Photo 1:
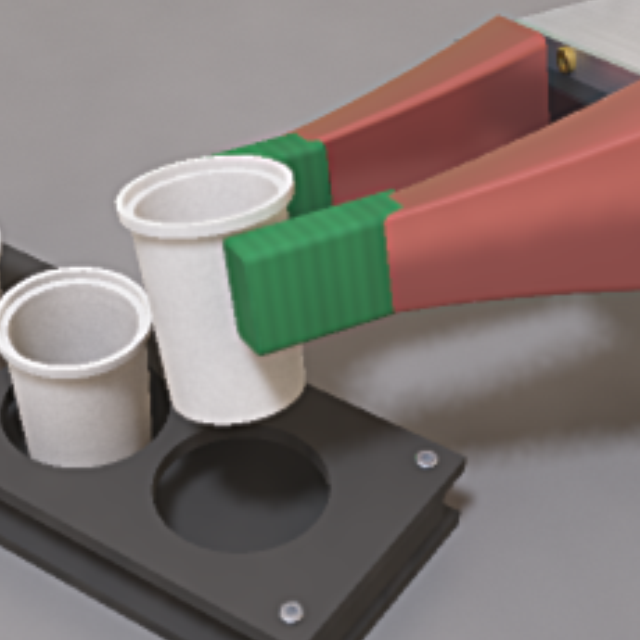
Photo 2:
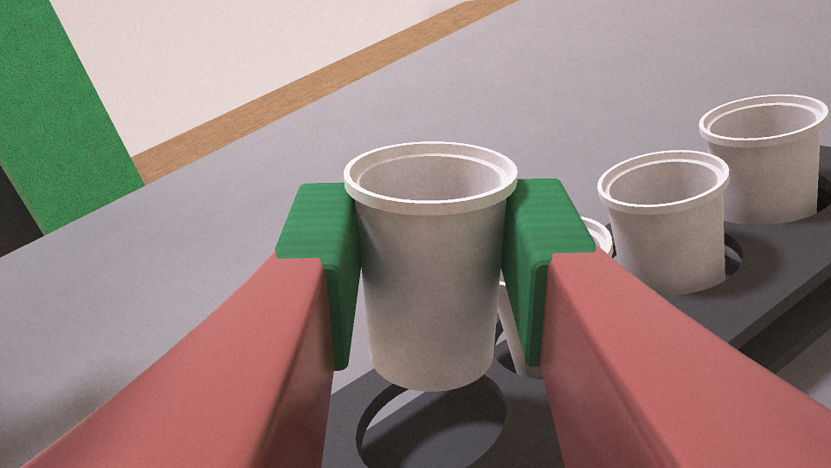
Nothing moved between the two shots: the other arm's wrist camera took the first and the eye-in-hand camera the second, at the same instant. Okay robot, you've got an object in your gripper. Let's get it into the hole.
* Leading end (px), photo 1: (238, 388)
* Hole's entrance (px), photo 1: (241, 485)
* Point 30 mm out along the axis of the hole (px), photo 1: (235, 364)
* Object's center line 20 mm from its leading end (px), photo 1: (221, 287)
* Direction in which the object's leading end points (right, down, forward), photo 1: [0.12, 0.83, 0.55]
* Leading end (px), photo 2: (431, 351)
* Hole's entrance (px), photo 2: (429, 418)
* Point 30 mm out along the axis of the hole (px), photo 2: (388, 305)
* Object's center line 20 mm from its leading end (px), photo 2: (430, 261)
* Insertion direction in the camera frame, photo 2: [0.27, 0.85, 0.45]
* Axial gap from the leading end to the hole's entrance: 19 mm
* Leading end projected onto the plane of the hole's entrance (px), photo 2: (455, 421)
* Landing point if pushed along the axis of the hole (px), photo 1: (241, 462)
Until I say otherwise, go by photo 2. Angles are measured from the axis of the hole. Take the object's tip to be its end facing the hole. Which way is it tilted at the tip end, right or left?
left
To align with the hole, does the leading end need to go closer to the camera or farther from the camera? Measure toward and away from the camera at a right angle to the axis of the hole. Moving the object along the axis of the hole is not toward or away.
Farther
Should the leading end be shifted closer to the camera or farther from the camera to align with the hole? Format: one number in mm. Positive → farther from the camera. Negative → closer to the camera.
3
